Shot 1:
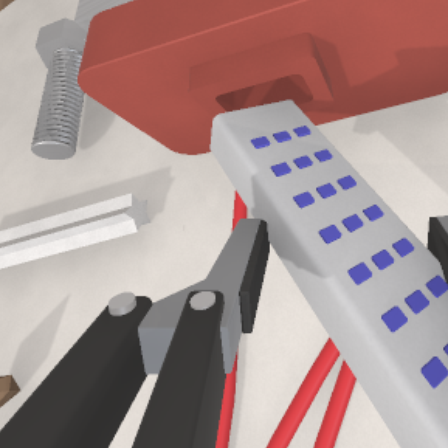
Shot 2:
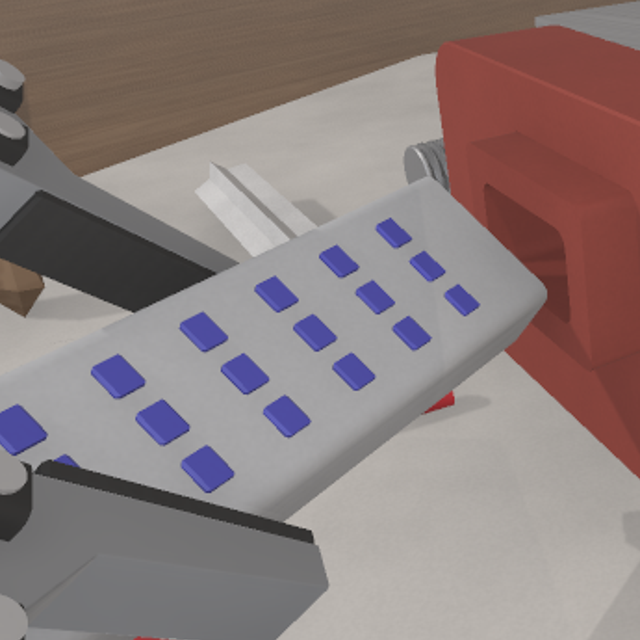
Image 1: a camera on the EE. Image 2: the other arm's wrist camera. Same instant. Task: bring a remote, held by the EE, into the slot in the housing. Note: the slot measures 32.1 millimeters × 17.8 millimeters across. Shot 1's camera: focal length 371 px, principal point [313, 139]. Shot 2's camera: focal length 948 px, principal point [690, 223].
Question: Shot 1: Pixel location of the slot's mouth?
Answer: [265, 98]
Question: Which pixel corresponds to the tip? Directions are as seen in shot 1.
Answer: [252, 124]
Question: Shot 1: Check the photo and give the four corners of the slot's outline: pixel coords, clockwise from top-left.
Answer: [212, 96], [300, 72], [315, 100], [235, 121]
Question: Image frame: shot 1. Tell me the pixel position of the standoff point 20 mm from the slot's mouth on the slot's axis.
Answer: [268, 148]
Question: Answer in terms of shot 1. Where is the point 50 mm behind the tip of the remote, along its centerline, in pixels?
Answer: [336, 233]
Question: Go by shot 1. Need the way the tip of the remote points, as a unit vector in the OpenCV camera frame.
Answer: [-0.56, -0.64, 0.52]
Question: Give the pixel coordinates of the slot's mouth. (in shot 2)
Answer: [524, 250]
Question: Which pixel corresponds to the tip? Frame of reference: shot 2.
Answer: [470, 260]
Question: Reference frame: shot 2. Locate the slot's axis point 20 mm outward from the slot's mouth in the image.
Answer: [417, 281]
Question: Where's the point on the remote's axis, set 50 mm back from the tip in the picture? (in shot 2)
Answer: [245, 399]
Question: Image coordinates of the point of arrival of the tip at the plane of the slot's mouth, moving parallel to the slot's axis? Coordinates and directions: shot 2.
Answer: [510, 248]
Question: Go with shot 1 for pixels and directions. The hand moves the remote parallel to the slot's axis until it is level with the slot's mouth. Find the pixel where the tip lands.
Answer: [251, 105]
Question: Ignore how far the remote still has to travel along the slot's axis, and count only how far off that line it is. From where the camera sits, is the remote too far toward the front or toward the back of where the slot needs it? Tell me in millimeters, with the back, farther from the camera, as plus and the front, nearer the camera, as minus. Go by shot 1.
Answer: +4 mm
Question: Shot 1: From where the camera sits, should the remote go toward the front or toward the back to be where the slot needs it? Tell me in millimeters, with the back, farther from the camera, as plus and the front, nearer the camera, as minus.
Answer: -4 mm
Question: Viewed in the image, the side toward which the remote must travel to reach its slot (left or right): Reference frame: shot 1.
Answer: Right
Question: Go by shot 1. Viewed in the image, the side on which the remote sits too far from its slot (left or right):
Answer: Left
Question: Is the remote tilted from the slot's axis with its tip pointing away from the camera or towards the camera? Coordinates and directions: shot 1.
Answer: Away
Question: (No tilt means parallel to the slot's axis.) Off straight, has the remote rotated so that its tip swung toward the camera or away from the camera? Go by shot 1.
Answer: Away from the camera
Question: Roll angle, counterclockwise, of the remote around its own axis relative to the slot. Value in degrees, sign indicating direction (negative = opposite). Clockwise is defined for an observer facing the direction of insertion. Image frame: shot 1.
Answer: -37.4
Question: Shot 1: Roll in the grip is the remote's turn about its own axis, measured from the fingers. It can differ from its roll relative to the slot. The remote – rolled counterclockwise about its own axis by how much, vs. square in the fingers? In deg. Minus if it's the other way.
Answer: -18.7
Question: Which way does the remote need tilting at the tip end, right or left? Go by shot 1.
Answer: Right
